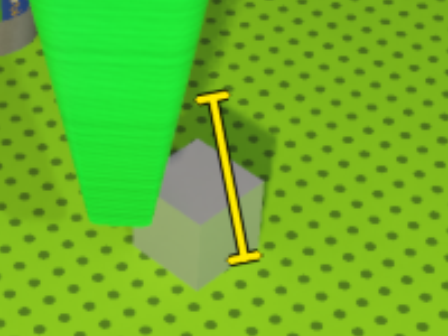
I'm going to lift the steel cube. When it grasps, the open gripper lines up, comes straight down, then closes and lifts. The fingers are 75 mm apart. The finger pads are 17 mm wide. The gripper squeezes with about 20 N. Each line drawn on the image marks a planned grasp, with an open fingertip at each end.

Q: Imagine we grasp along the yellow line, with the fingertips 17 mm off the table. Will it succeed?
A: No.
